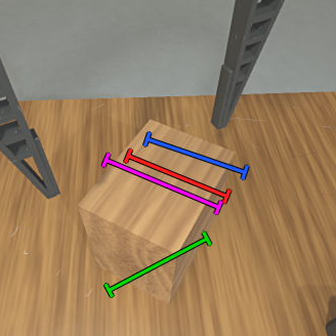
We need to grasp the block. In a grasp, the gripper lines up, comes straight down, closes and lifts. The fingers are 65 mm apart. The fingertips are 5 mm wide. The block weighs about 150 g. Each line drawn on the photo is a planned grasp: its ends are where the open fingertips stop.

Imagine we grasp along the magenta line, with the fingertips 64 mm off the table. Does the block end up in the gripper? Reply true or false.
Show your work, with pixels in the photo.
Open fingertips: [105, 160] and [218, 207]
Way in: clear.
The fingers overlap it by 5 mm from their tips.
Width at the pads: 51 mm
Once gripped, the pads press on it head-on.
Weight: about 150 g
Center of mass: [160, 214], 1 mm horizontally from the middle of where it's gripped
The pads can hold that.
Answer: true
